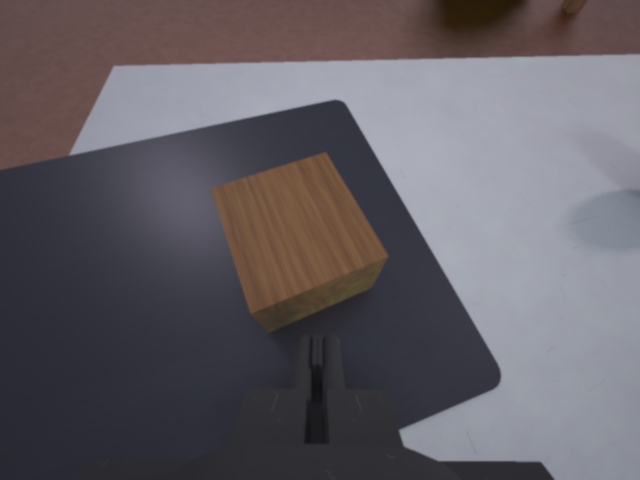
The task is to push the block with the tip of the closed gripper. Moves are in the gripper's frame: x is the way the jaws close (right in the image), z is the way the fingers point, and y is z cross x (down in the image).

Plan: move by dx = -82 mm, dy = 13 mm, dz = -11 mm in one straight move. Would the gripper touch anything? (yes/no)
no
